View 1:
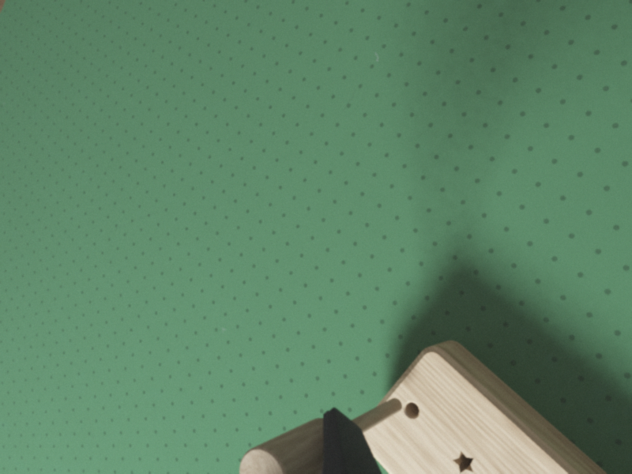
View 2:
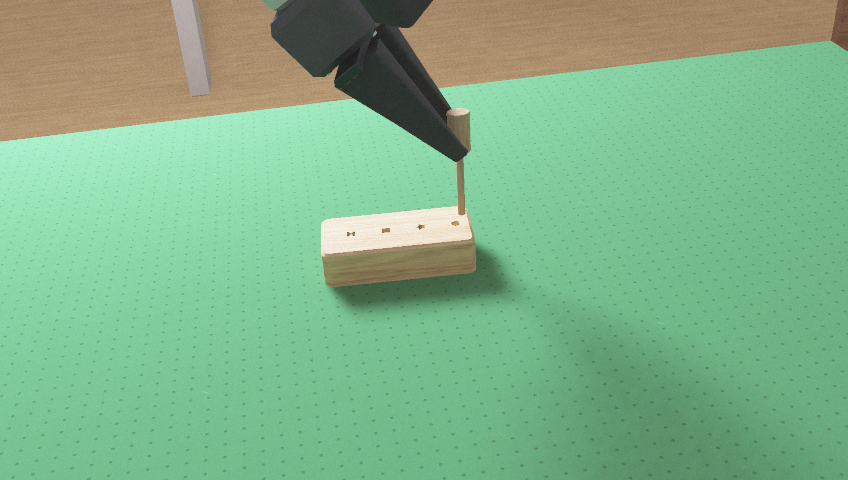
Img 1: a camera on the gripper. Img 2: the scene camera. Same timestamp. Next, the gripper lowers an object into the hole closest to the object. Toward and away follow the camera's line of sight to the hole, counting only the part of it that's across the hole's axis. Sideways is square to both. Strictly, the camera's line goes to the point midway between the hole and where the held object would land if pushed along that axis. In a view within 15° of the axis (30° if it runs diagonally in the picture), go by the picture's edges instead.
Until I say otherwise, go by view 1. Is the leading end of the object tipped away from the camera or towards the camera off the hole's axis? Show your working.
If it were straight, the object would be seen about 25° from end-on
It's seen about 30° from end-on
Its back end leans 30 - 25 = 5° away from the camera, so its leading end points towards the camera
=> Towards
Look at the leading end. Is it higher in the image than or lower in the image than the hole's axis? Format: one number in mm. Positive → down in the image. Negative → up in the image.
-3.9
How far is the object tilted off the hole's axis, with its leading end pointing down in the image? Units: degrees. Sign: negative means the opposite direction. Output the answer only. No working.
0
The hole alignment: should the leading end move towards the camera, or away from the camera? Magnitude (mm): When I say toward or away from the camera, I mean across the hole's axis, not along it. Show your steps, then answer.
View 1: leading end at (395, 405), hole at (411, 409)
View 2: leading end at (461, 213), hole at (455, 223)
Let g be the gap along the axis, d the offset away from view 1's camera, and s the offset downward in view 1
s ≈ -3.9 mm
In view 1 it looks 3.8 mm out along the axis: 0.4 g + 0.92 d + 0.02 s = 3.8
In view 2 it looks 5.9 mm out along the axis: 0.86 g + 0.51 d + 0.11 s = 5.9
Solving: g = 6.5 mm, d = 1.4 mm
=> 1.4 mm towards
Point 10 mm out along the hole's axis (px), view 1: (401, 416)
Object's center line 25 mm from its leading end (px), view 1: (359, 425)
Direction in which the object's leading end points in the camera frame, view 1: [0.56, 0.03, 0.83]
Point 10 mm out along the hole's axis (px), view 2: (455, 210)
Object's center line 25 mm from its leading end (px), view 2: (460, 178)
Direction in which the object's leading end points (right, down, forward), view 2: [0.05, 0.89, 0.46]
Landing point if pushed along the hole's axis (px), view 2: (462, 222)
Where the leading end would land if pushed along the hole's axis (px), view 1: (402, 401)
